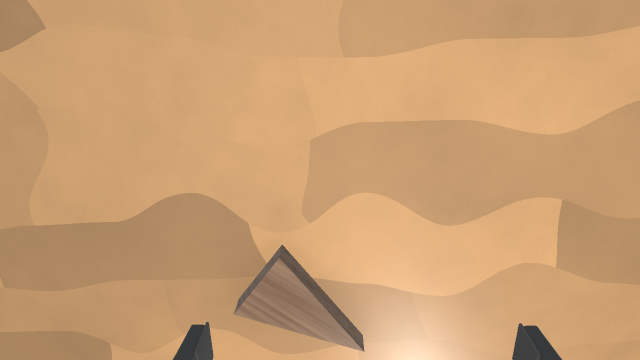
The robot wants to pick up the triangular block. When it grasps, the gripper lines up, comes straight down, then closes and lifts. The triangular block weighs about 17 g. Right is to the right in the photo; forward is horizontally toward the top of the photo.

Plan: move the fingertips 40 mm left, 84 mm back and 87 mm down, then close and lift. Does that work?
Yes.
